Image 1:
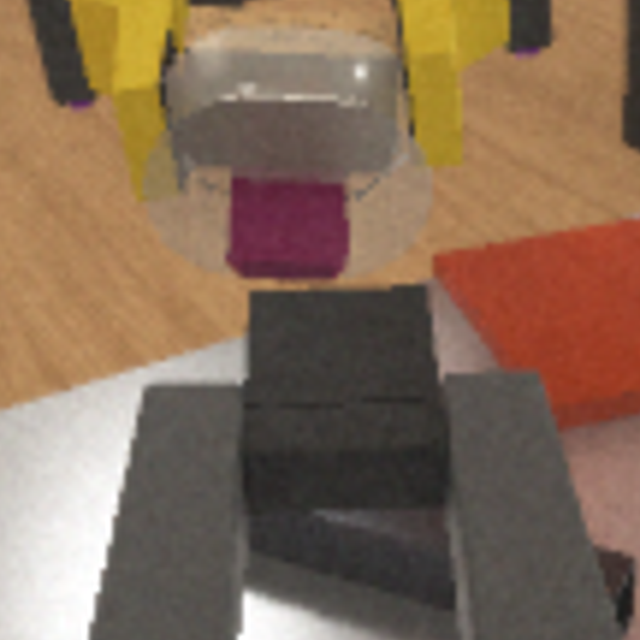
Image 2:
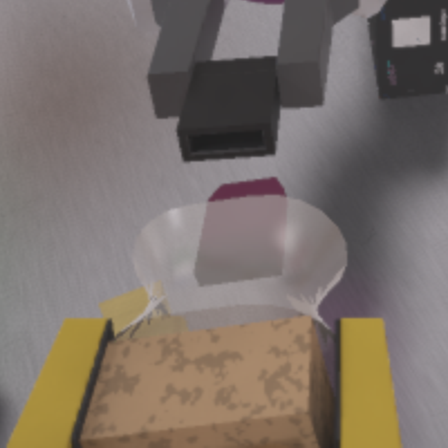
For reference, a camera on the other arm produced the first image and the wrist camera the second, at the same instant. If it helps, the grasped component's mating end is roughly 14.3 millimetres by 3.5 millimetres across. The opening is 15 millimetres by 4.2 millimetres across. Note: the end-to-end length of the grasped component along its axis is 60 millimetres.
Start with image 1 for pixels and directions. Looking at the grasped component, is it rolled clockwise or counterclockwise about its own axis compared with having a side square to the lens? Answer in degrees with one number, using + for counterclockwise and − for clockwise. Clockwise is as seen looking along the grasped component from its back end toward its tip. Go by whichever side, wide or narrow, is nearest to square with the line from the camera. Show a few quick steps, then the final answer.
Across its tip, its midline runs from [241, 269] to [333, 272]
Square to the camera, that would run from [241, 270] to [333, 271]
So it's rolled about 2° counterclockwise
=> 2

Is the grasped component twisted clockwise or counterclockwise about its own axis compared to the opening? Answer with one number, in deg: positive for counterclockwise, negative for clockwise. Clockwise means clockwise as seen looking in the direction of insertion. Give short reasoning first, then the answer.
Across its tip, its midline runs from [241, 269] to [333, 272]
Matched to the opening, that would run from [241, 272] to [333, 269]
So it's rolled about 5° counterclockwise
=> 5

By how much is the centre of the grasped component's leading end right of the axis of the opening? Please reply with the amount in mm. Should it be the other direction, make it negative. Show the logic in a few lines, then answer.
Tip at [287, 271], opening at [339, 318]
Gap along the axis ≈ 10.9 mm
Pushed straight in, it lands at [286, 331]
Its miss has a component of 53.1 px left
Scale that way ≈ 9.22 px/mm
Offset = 53.1 / 9.22 = 5.8 mm
=> -5.8

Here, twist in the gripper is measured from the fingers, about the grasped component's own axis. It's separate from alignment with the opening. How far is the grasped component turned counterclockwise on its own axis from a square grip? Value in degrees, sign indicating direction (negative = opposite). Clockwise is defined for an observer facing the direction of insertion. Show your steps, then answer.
Across its tip, its midline runs from [241, 269] to [333, 272]
Square in the fingers, that would run from [241, 276] to [333, 266]
So it's rolled about 10° counterclockwise
=> 10

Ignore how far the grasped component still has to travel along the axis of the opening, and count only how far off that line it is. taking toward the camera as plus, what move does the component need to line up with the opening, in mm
+1.7 mm

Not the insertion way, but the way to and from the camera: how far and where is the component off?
1.7 mm too far from the camera
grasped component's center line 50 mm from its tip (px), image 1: [290, 70]
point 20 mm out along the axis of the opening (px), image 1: [335, 212]
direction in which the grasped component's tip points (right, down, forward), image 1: [0.02, 0.45, -0.89]
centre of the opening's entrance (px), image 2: [226, 142]
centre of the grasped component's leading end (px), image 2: [250, 185]
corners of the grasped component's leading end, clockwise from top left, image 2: [221, 184], [275, 176], [278, 186], [224, 194]
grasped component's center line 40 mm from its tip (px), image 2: [221, 393]
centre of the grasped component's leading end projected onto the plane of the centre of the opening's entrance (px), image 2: [255, 146]
